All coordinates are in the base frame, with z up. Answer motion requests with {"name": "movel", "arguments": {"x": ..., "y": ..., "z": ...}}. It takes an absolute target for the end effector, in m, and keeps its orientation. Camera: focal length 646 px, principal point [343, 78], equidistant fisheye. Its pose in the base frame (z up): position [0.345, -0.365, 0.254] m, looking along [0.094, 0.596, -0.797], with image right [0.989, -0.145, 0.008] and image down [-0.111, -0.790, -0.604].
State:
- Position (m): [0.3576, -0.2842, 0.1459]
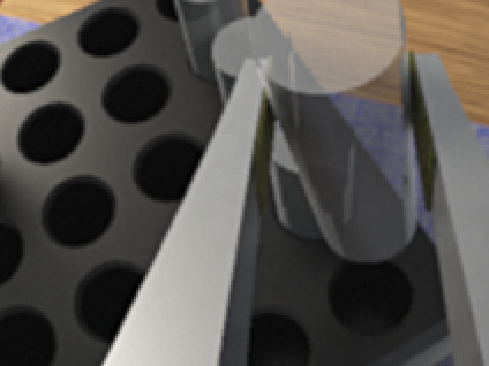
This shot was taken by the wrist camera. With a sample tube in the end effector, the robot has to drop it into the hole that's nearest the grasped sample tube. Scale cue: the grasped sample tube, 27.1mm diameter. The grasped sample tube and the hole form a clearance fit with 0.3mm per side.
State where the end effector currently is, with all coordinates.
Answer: [0.3576, -0.2842, 0.1459]
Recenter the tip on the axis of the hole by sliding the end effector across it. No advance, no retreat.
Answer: {"name": "movel", "arguments": {"x": 0.3597, "y": -0.2921, "z": 0.1459}}
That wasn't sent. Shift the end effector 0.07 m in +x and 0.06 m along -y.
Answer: {"name": "movel", "arguments": {"x": 0.4276, "y": -0.3442, "z": 0.1459}}
